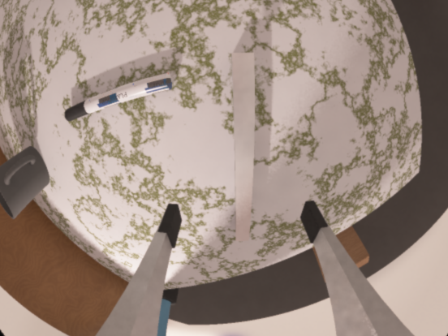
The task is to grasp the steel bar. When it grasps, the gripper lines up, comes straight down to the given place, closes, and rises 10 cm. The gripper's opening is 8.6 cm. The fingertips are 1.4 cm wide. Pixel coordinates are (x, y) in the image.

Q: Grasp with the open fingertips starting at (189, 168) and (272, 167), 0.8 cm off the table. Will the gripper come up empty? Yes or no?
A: No
